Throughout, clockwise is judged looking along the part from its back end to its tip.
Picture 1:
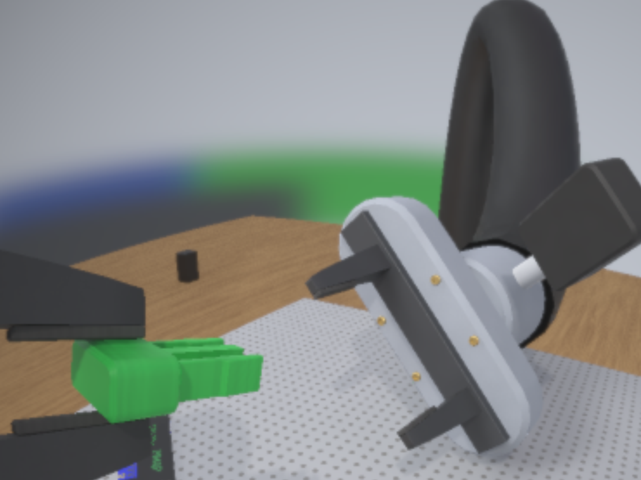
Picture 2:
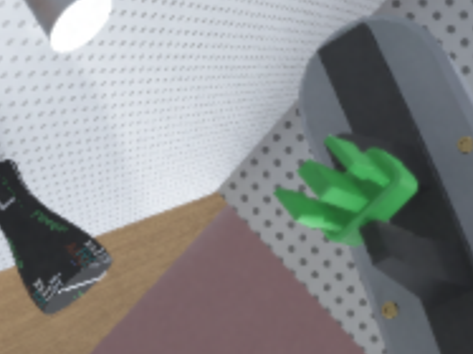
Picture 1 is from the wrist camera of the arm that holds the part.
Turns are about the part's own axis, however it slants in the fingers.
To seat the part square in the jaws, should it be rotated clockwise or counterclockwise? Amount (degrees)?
18° counterclockwise
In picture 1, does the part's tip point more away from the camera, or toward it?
away
